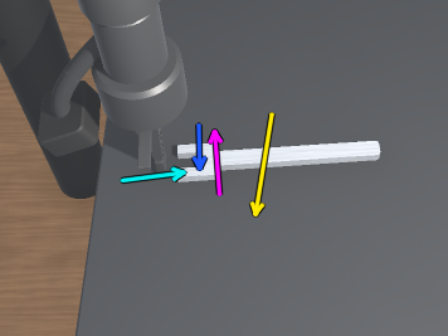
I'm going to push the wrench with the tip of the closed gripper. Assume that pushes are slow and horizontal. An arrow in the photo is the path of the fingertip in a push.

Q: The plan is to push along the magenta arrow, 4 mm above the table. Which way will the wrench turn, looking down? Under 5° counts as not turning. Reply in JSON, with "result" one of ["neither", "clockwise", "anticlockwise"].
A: {"result": "clockwise"}
